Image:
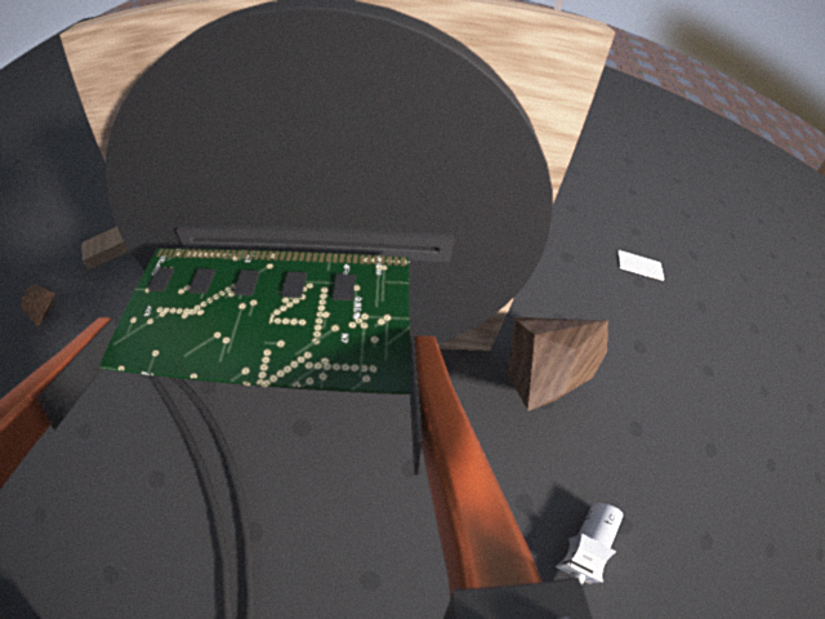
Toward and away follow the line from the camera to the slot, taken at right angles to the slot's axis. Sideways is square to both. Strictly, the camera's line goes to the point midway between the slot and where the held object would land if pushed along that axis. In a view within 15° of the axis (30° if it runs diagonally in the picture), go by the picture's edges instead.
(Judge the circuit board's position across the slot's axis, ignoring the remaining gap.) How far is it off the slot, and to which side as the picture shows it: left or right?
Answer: 10 mm to the left

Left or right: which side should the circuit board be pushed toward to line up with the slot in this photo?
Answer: right

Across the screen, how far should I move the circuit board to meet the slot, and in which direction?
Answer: 10 mm to the right

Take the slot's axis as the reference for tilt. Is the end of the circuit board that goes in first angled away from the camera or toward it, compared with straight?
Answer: away

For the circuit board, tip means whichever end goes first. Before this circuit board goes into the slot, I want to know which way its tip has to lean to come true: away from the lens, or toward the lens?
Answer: Toward the lens
